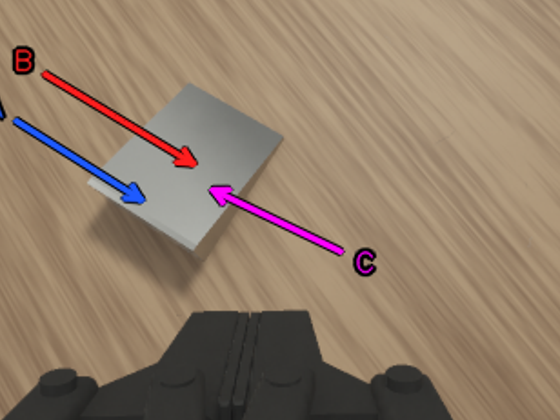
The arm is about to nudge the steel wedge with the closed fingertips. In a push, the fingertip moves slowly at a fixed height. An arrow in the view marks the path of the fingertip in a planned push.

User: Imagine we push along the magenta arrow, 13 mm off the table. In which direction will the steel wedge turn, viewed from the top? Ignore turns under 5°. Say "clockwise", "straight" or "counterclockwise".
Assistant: straight
